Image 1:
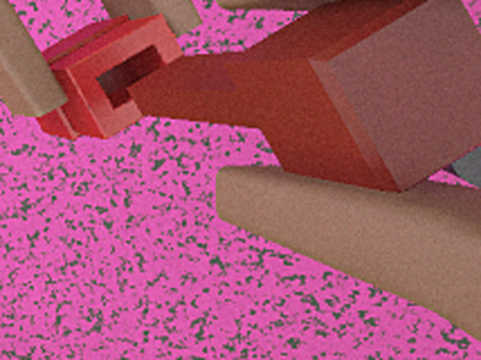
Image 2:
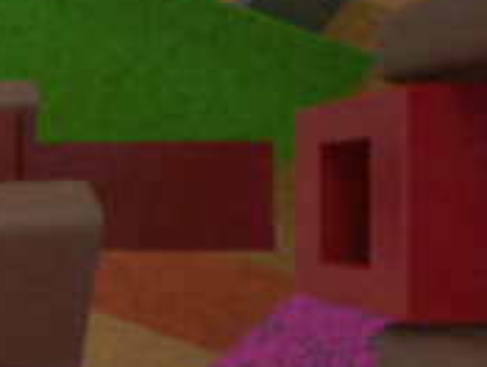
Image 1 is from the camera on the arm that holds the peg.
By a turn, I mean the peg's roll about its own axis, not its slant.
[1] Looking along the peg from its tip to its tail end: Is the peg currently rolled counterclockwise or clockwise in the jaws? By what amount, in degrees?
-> clockwise, 31 deg
